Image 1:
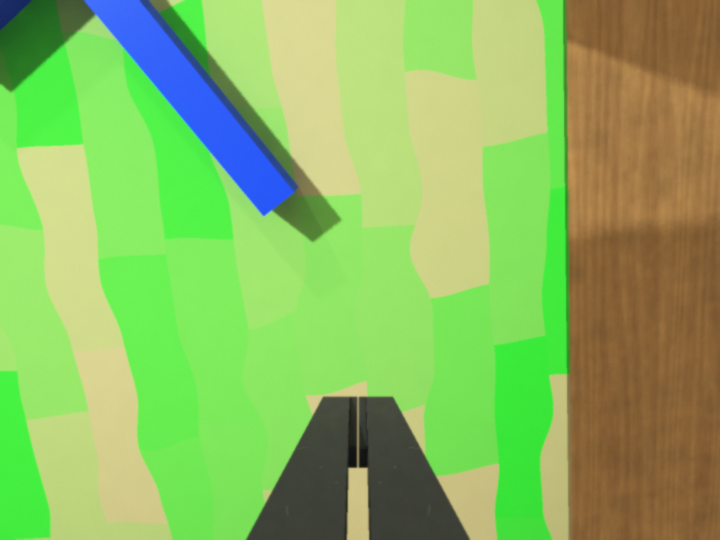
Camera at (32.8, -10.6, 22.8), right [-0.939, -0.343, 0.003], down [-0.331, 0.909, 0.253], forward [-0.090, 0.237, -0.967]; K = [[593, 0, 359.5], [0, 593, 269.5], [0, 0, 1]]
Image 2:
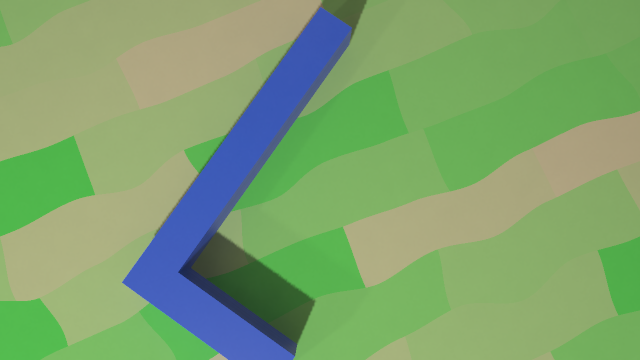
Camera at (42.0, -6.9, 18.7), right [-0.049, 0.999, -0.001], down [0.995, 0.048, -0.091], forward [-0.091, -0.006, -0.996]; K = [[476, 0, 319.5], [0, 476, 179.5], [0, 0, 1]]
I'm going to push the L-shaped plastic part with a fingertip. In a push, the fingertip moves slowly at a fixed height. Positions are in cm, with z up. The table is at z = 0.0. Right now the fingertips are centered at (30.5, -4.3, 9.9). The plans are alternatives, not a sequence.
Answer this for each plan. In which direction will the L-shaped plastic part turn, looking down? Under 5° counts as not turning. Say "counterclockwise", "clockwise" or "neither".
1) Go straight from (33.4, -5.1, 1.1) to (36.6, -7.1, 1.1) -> neither
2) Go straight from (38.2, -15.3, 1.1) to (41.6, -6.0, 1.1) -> clockwise
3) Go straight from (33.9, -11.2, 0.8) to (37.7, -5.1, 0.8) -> clockwise
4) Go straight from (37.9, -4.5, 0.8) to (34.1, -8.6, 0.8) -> counterclockwise
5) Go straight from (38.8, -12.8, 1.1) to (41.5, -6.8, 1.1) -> clockwise
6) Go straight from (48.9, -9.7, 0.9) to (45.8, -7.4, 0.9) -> counterclockwise
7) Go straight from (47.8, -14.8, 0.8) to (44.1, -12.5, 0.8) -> neither
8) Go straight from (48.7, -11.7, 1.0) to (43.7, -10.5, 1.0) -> neither
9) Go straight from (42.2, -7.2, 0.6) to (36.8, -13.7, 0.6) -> counterclockwise
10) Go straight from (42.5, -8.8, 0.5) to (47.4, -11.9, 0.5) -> clockwise
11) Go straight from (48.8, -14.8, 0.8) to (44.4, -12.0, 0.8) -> neither
